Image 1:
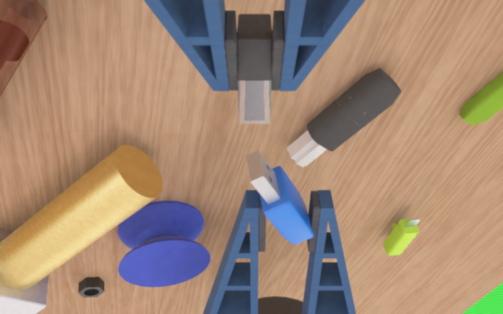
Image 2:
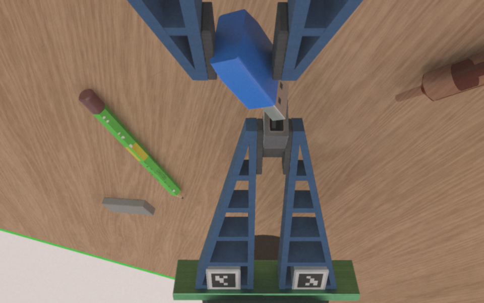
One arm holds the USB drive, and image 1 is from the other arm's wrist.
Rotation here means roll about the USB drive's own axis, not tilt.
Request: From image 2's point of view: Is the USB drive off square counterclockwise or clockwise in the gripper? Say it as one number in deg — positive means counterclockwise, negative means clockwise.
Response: -8
